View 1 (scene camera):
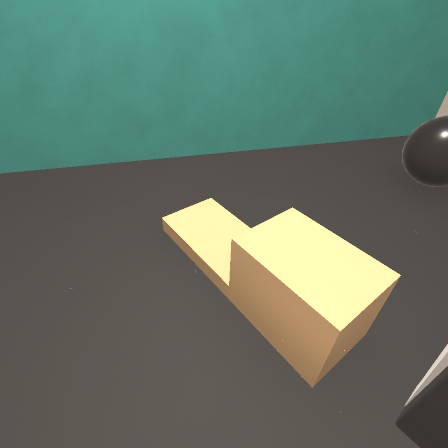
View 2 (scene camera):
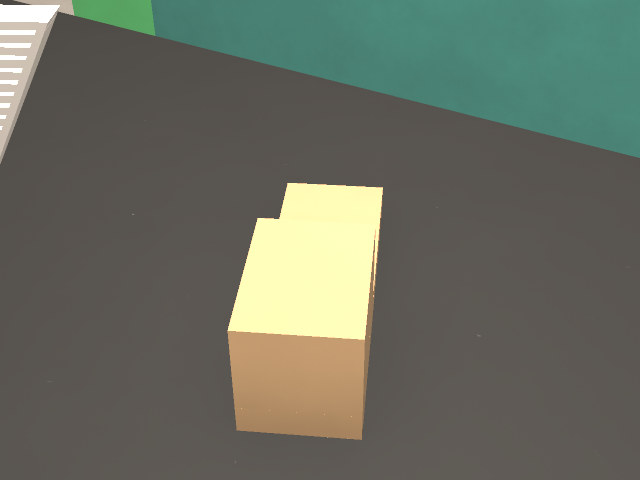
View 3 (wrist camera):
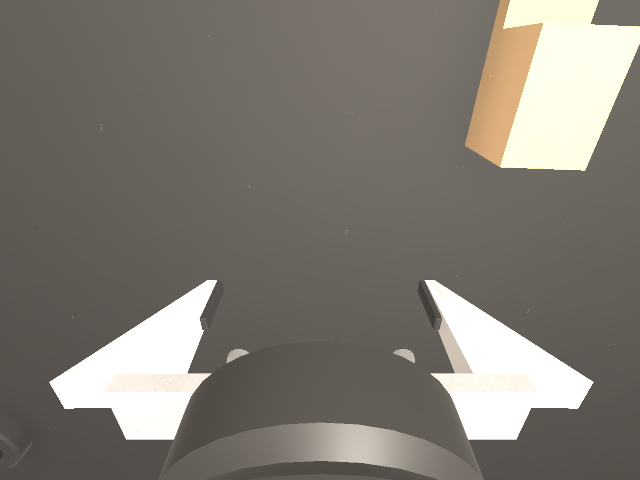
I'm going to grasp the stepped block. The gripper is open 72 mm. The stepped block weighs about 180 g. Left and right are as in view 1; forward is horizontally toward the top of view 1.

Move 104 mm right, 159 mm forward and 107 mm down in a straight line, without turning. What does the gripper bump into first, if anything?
The stepped block
